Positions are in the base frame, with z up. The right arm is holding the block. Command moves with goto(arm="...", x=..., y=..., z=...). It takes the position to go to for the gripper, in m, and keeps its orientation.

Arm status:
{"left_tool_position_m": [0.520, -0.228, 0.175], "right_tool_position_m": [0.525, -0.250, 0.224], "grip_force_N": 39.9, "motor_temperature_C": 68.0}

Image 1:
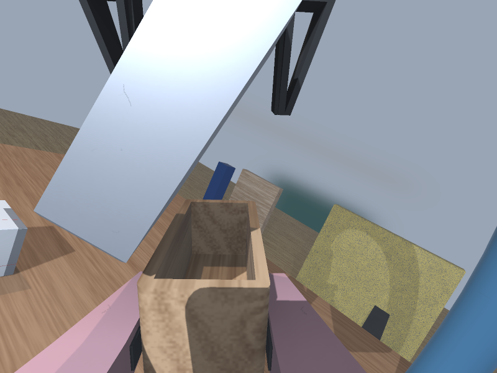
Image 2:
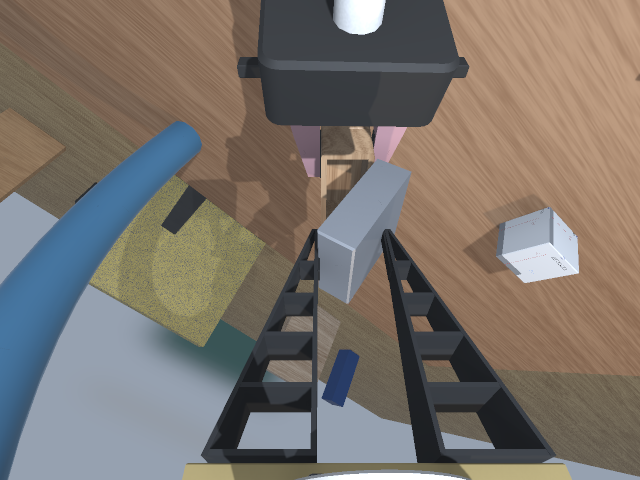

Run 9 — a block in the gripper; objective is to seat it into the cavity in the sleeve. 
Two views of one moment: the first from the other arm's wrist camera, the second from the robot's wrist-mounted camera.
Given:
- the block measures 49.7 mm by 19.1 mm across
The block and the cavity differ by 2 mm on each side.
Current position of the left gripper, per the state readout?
[0.520, -0.228, 0.175]
